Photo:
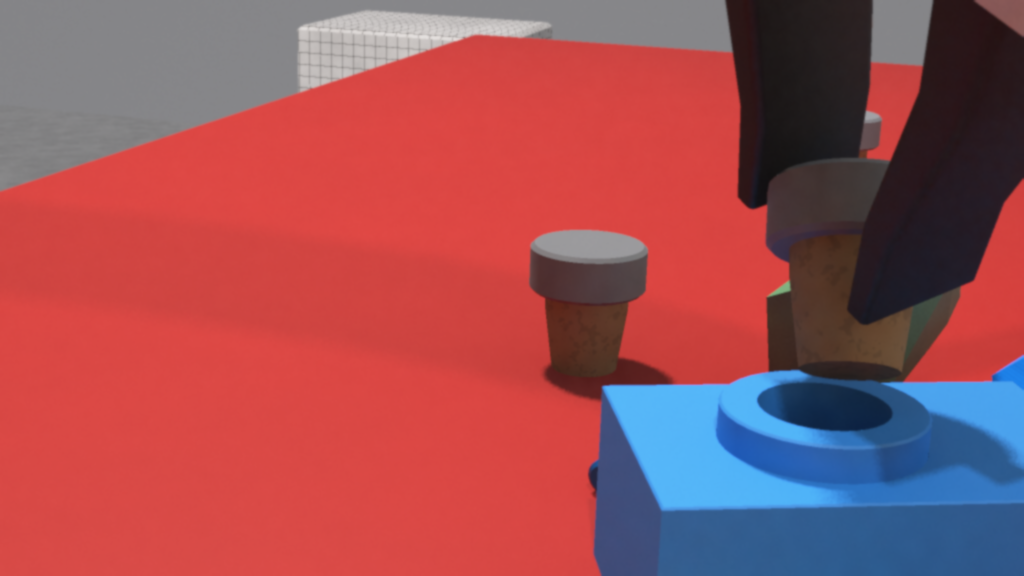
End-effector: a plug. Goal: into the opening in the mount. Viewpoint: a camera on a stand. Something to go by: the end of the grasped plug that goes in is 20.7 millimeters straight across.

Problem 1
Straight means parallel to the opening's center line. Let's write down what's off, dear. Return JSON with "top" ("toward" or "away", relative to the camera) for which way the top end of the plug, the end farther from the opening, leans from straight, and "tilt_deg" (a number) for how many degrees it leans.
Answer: {"top": "away", "tilt_deg": 30}

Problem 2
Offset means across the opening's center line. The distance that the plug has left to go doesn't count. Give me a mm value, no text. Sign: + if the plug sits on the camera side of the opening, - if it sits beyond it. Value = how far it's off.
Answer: -2.9

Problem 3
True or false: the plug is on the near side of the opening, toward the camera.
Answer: False

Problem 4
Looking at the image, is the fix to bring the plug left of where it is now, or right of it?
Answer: The fix is to bring it left.

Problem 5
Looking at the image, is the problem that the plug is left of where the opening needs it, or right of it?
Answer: It's right of it.

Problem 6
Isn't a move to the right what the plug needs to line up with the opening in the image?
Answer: No

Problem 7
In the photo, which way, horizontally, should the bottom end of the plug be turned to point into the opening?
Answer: Left

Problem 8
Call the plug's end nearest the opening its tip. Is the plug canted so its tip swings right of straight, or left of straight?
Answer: Right
